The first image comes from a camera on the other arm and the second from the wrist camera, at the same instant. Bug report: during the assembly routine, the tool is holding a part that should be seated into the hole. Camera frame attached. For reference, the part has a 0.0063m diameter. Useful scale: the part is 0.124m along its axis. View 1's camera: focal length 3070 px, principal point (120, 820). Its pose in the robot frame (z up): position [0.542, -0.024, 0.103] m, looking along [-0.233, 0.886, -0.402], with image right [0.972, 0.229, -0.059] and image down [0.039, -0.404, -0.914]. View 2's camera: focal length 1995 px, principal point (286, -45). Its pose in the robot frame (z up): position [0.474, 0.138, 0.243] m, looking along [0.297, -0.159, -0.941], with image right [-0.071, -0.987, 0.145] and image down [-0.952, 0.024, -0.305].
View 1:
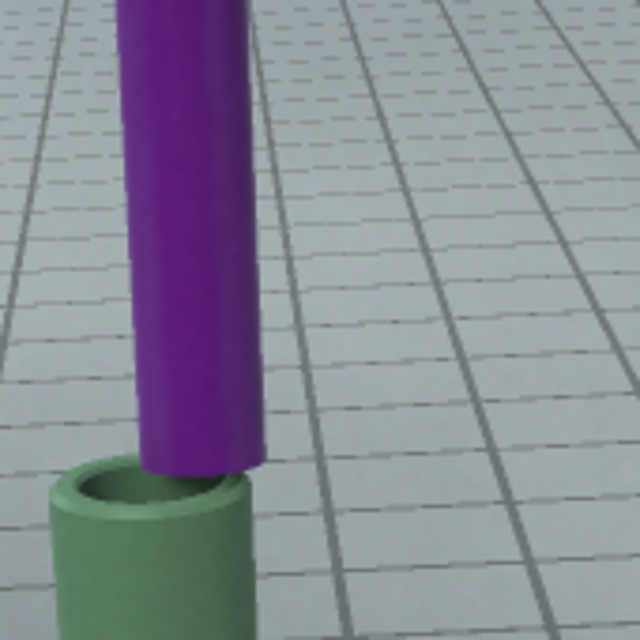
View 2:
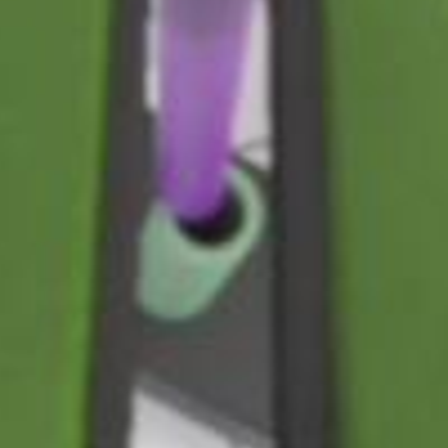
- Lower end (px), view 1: (203, 462)
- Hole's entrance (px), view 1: (149, 479)
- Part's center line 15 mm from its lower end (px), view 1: (188, 153)
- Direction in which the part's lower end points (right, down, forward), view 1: [0.06, 0.95, 0.32]
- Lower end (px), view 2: (190, 185)
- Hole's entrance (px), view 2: (209, 210)
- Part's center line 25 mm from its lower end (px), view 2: (194, 132)
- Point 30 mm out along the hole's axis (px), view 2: (250, 141)
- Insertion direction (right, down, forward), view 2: [-0.14, 0.30, 0.94]
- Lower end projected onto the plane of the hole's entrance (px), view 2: (190, 186)
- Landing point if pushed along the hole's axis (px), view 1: (203, 469)
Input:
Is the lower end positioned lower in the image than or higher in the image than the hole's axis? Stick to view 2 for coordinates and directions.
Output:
Higher
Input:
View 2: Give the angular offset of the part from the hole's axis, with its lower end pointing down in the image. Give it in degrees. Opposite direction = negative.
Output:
-1
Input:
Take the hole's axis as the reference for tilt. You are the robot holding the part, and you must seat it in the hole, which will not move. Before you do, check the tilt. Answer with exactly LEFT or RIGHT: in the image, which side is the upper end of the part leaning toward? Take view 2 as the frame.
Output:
LEFT
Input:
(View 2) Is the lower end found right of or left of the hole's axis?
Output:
Left
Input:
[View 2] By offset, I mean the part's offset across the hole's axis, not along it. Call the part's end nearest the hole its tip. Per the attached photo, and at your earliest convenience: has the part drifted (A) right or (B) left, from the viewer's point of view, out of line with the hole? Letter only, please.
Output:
B
